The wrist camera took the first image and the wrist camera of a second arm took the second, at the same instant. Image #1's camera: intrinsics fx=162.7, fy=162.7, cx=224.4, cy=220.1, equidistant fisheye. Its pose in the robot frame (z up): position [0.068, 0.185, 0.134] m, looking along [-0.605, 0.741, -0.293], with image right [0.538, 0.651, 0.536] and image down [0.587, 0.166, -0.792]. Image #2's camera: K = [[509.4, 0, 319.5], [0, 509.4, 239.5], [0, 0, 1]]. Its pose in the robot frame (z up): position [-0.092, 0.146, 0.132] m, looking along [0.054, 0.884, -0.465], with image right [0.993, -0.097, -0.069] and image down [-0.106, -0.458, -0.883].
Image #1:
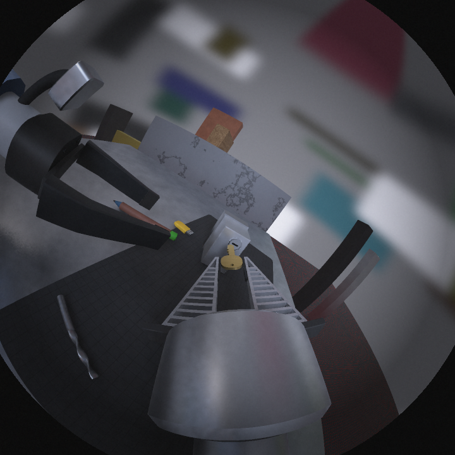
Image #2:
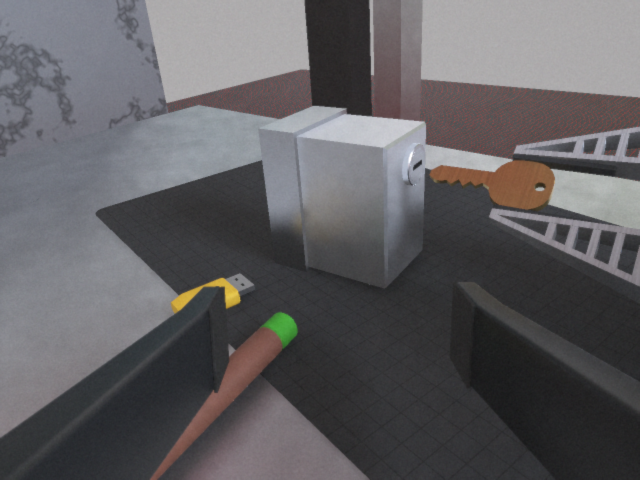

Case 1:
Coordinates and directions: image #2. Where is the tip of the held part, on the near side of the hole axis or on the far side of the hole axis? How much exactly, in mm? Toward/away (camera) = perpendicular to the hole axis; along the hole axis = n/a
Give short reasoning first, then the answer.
Image #2: tip at (430, 173), hole at (417, 165)
Image #1: tip at (229, 245), hole at (234, 244)
Let g be the gap along the axis, d the offset away from image #2's camera, and s the offset downward in image #2
s ≈ 2.8 mm
In image #2 it looks 6.0 mm out along the axis: 0.92 g + 0.38 d = 6.0
In image #1 it looks -0.2 mm out along the axis: 0.48 g + 0.77 d + 0.42 s = -0.2
Solving: g = 9.8 mm, d = -7.9 mm
Answer: 7.9 mm to the near side
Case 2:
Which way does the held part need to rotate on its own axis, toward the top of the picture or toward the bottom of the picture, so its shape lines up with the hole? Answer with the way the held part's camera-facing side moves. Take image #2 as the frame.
Up
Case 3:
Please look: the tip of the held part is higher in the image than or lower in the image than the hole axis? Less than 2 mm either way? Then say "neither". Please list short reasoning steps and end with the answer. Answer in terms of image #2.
Tip at (430, 173), hole at (417, 165)
Gap along the axis ≈ 9.8 mm
Pushed straight in, it lands at (409, 170)
Its miss has a component of 6.6 px toward the bottom of the picture
Scale that way ≈ 2.35 px/mm
Offset = 6.6 / 2.35 = 2.8 mm
Answer: Lower
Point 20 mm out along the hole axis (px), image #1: (235, 252)
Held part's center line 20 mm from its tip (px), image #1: (230, 253)
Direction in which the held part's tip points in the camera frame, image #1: [-0.02, -0.36, 0.93]
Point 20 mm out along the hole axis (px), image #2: (461, 171)
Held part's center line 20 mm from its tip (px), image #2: (478, 180)
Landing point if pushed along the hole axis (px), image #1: (229, 241)
